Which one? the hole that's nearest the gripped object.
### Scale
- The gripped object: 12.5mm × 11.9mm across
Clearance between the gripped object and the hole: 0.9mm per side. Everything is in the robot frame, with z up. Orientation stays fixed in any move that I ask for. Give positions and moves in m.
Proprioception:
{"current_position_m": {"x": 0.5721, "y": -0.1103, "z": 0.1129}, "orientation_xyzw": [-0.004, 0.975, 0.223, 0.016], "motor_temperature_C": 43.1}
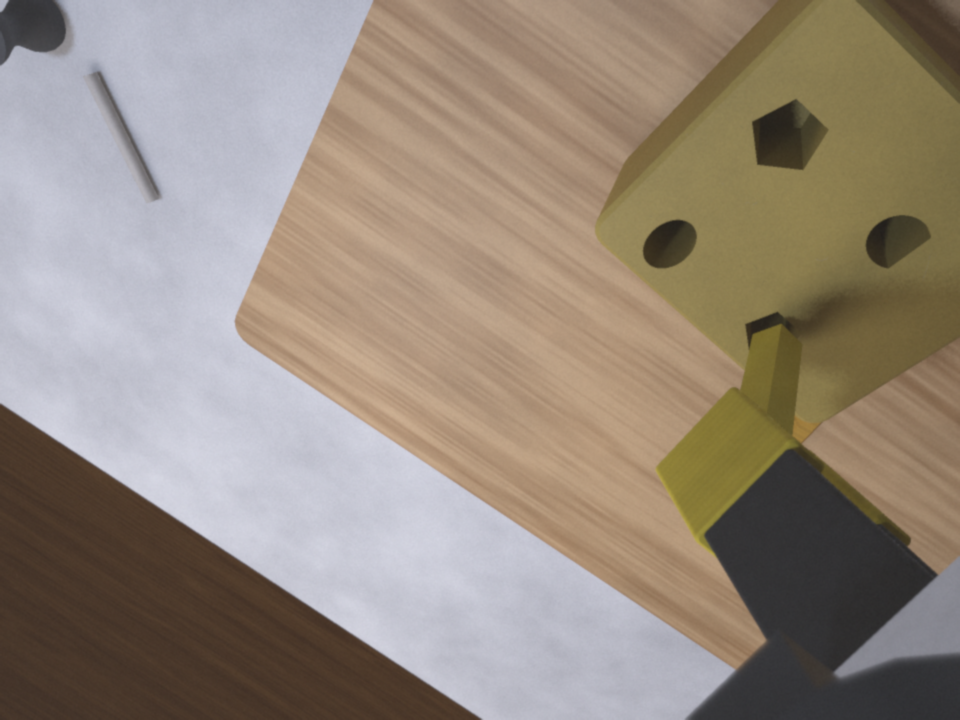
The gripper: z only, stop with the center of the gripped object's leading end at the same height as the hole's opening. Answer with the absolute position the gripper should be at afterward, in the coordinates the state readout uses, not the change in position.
{"x": 0.5721, "y": -0.1103, "z": 0.1061}
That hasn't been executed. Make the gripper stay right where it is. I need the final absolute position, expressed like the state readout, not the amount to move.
{"x": 0.5721, "y": -0.1103, "z": 0.1129}
